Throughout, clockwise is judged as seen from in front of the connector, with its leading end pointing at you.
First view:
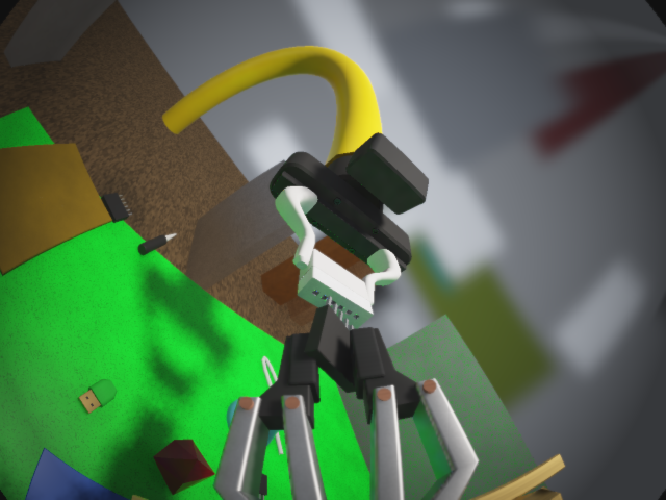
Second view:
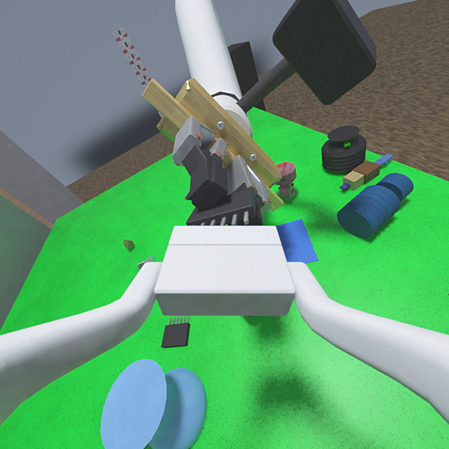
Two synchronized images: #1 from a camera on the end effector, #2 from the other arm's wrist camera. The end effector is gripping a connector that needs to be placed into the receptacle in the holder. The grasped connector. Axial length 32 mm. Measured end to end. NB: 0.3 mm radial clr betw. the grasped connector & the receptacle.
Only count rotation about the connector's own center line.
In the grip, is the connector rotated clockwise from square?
yes
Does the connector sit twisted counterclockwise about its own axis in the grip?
no
